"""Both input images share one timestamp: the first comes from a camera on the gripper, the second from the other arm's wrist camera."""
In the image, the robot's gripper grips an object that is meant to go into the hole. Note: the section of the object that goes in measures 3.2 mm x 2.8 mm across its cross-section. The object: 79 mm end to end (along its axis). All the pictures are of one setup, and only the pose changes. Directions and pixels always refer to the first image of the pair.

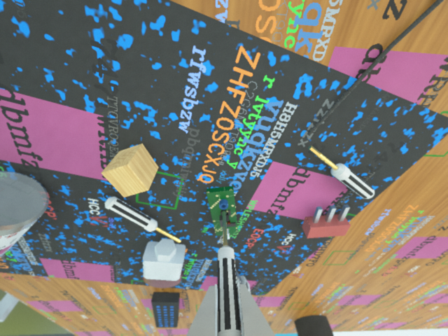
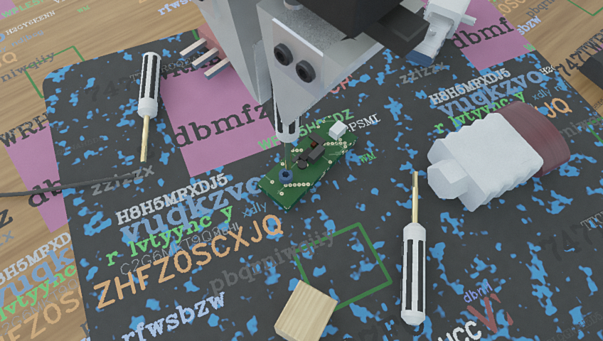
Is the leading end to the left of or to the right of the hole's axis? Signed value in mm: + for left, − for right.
0.0
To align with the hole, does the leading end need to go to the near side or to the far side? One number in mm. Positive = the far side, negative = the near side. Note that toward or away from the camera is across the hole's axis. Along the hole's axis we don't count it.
-2.0
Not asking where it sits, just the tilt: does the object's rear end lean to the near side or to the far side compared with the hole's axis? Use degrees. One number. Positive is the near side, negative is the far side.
0.0
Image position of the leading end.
(224, 212)
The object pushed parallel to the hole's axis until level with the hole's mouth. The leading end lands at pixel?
(223, 208)

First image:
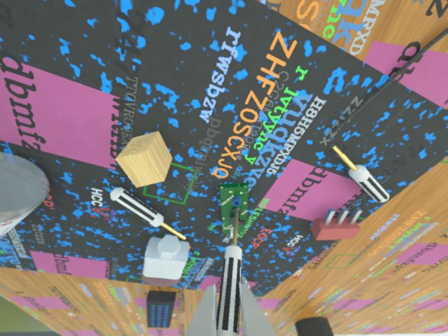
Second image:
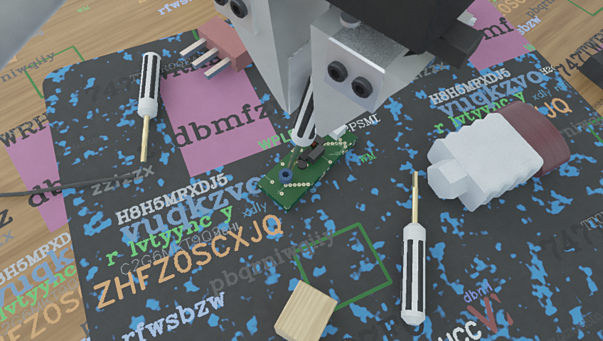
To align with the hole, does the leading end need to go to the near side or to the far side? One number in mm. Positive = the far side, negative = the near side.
-4.0
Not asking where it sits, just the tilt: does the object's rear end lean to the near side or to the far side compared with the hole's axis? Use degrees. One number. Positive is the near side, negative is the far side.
-3.6
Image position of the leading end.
(237, 208)
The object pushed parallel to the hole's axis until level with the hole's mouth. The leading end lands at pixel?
(237, 206)

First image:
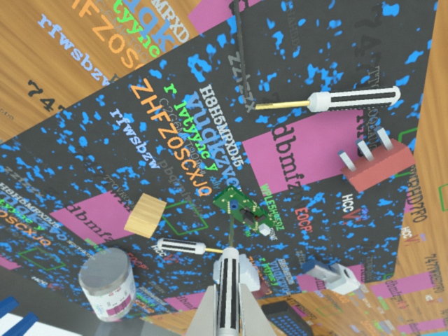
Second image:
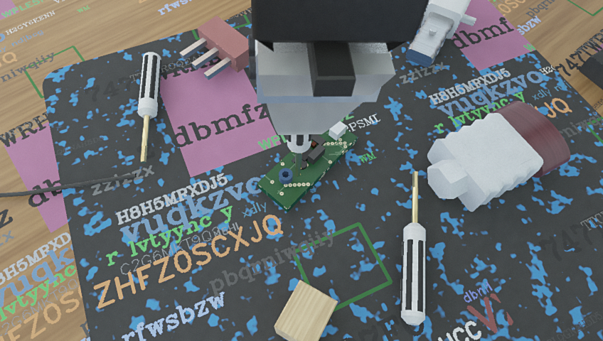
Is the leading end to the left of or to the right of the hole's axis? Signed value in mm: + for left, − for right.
1.9
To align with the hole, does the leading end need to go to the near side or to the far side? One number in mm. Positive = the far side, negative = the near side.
-6.4
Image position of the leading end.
(231, 214)
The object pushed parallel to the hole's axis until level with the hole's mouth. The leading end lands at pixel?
(231, 212)
